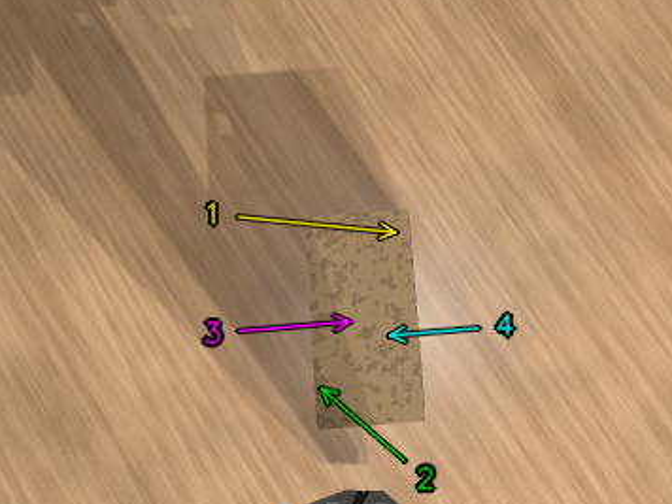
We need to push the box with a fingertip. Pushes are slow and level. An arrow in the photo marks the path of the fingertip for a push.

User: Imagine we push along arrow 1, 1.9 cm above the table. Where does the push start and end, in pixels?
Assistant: From (238, 216) to (395, 232)

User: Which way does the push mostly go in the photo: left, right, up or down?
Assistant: right

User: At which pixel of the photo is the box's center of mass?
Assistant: (368, 317)

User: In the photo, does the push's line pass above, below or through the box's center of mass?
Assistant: Above it

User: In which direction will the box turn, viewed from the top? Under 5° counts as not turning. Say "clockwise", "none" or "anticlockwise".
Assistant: clockwise
